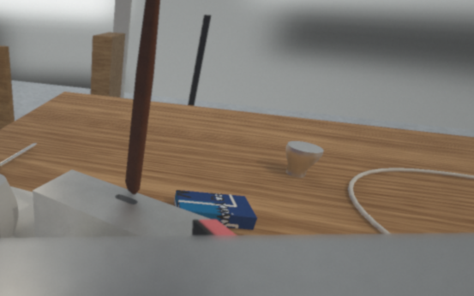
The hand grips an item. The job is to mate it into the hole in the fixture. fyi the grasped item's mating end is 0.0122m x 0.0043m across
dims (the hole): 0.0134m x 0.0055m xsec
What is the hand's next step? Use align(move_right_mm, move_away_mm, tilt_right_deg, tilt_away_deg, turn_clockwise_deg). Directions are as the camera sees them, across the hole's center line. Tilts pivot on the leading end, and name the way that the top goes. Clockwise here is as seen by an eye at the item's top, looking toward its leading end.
align(-2.6, -6.1, 0, 0, -32)

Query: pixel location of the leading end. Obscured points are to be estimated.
(131, 191)

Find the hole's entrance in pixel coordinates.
(126, 199)

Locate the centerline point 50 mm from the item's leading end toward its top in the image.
(141, 100)

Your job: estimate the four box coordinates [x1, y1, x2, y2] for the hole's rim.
[114, 194, 137, 204]

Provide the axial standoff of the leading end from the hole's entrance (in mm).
1.7 mm

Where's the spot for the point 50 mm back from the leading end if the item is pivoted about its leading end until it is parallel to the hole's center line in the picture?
(141, 100)

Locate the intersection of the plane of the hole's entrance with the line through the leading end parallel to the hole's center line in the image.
(131, 194)

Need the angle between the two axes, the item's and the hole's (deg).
0°
